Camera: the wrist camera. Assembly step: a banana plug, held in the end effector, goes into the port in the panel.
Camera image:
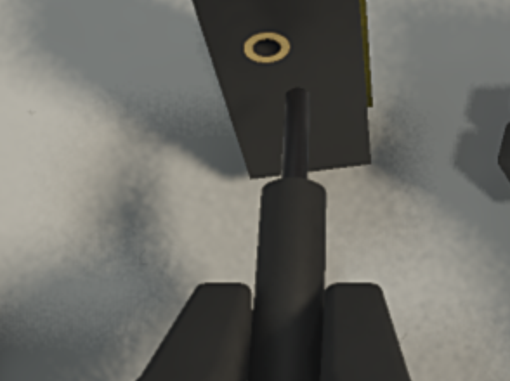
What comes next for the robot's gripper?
Tilt the banana plug's rear end 6° to the right, pivoting on its leading end. Move the banana plug 4 mm to the left and 3 mm nearer to the camera. Then slide it straight in.
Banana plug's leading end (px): (297, 92)
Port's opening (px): (266, 47)
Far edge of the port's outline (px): (267, 57)
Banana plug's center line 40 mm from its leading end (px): (287, 343)
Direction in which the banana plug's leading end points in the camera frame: [0.00, -0.82, 0.58]
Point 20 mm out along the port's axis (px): (273, 152)
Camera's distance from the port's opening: 12.7 cm
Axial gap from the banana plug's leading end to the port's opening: 7 mm
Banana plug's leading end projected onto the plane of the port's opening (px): (294, 59)
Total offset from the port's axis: 6 mm
